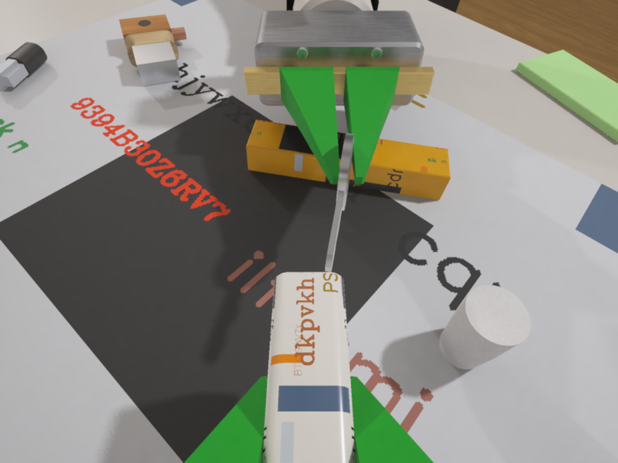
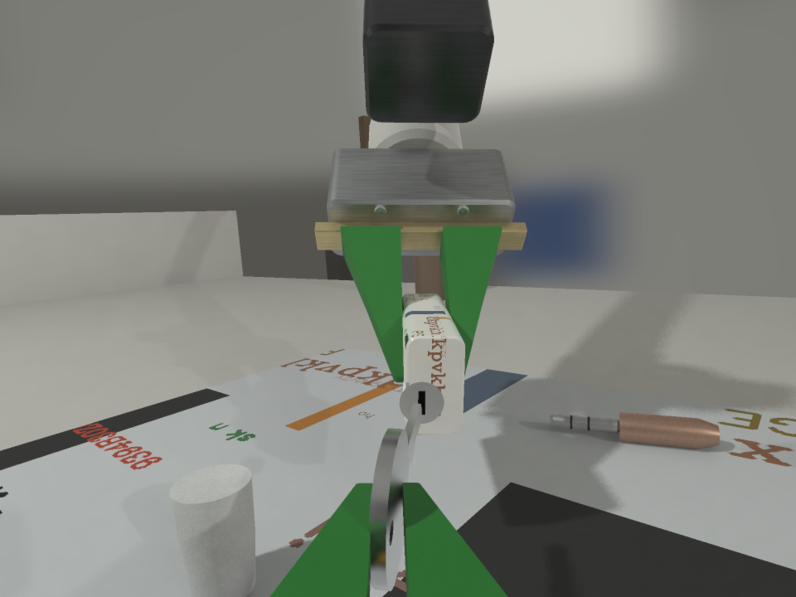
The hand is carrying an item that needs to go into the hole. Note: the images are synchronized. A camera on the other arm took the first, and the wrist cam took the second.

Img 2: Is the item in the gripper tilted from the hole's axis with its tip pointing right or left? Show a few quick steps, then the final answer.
Tip at [418, 411]
50 mm back along its center line: [384, 527]
If it were straight, that would be at [435, 535]
The difference has a component of 49.1 px left
At about 5.74 px/mm, that's 49.1 / 5.74 = 8.6 mm
Its back end leans asin(8.6 / 50) = 10° that way, so its tip points right
=> right
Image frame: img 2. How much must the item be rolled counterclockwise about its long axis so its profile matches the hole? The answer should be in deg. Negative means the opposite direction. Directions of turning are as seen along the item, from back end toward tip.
0
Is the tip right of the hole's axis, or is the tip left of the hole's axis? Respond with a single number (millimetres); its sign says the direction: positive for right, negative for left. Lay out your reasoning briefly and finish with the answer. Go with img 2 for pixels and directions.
Tip at [418, 411], hole at [421, 402]
Gap along the axis ≈ 12.4 mm
Pushed straight in, it lands at [415, 394]
Its miss has a component of 4.6 px left
Scale that way ≈ 3.36 px/mm
Offset = 4.6 / 3.36 = 1.4 mm
=> -1.4
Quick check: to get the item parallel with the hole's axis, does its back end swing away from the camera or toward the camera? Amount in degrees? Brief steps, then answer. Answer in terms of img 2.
Tip at [418, 411]
50 mm back along its center line: [384, 527]
If it were straight, that would be at [435, 535]
The difference has a component of 12.2 px toward the camera
At about 5.07 px/mm, that's 12.2 / 5.07 = 2.4 mm
Its back end leans asin(2.4 / 50) = 3° that way, so its tip points away from the camera
=> away, 3°
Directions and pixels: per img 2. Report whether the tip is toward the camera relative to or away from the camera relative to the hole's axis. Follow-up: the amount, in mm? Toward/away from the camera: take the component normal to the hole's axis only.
toward, 3.1 mm
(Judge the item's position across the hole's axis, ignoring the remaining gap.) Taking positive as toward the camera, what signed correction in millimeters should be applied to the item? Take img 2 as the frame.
-3.1 mm
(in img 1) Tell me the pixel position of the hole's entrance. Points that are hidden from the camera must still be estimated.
[322, 311]
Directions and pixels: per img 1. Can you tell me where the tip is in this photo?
[328, 269]
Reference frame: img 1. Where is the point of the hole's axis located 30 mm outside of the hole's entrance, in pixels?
[320, 230]
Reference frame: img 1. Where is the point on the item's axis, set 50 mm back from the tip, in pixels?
[347, 160]
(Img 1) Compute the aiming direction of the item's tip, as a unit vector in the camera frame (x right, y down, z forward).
[-0.18, 0.77, -0.62]
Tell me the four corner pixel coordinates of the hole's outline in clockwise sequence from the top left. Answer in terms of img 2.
[418, 390], [425, 390], [425, 414], [417, 414]
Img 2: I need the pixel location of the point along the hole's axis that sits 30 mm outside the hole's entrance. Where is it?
[430, 454]
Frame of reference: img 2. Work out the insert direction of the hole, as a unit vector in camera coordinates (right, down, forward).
[-0.02, -0.20, 0.98]
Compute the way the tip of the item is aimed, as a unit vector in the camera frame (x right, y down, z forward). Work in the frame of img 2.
[0.16, -0.18, 0.97]
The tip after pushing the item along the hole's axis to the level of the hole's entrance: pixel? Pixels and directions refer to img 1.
[329, 306]
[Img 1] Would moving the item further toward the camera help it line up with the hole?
No
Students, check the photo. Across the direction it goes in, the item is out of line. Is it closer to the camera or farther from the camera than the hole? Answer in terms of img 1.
Closer
